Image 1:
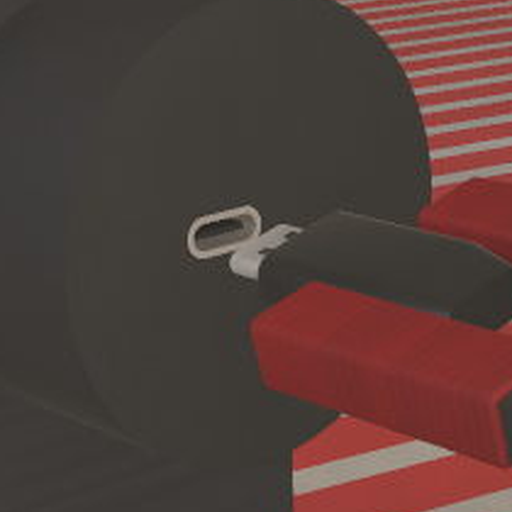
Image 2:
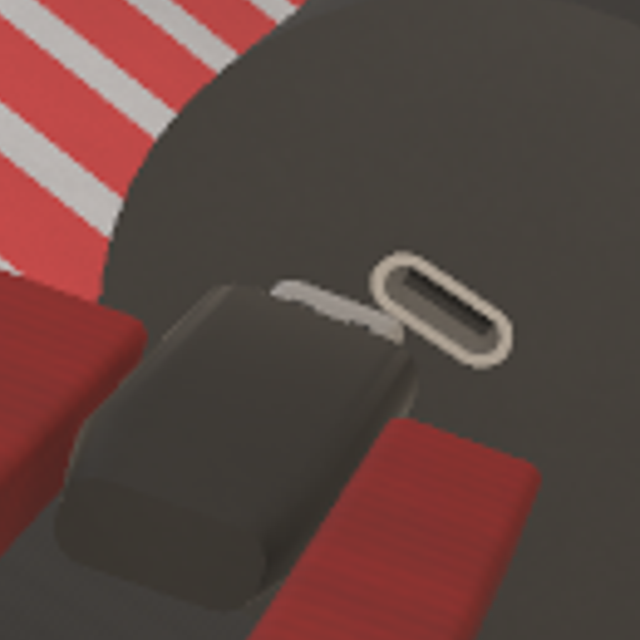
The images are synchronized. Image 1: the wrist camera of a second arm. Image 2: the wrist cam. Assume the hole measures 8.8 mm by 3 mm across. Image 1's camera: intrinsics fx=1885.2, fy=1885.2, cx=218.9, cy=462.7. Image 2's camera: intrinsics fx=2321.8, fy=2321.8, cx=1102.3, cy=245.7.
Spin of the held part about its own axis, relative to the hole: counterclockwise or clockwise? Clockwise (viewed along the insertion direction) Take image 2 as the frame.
Counterclockwise
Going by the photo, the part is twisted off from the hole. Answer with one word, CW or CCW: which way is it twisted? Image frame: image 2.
CCW
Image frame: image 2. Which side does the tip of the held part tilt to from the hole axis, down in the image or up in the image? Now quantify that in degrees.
0.0°
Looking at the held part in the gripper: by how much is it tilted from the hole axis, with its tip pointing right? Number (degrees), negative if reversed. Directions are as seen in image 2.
0.0
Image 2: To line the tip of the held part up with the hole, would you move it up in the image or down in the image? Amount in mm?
4 mm down
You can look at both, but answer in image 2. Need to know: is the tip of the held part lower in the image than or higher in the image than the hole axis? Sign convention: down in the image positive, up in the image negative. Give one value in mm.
-4
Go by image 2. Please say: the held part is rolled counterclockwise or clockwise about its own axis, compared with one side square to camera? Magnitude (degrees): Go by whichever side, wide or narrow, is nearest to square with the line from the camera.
16.4° counterclockwise
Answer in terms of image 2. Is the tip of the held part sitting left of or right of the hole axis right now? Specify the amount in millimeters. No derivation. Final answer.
3 mm left
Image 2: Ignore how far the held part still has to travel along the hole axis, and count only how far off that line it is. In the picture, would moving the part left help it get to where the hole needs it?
No
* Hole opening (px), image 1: [224, 232]
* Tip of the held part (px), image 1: [258, 248]
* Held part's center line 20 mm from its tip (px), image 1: [397, 285]
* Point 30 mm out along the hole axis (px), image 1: [423, 284]
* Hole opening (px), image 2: [442, 310]
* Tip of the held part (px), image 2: [339, 314]
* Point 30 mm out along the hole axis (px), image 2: [312, 506]
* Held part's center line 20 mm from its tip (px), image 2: [235, 448]
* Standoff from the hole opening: 12 mm
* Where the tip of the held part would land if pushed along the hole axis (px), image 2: [388, 250]
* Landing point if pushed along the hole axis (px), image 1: [187, 229]
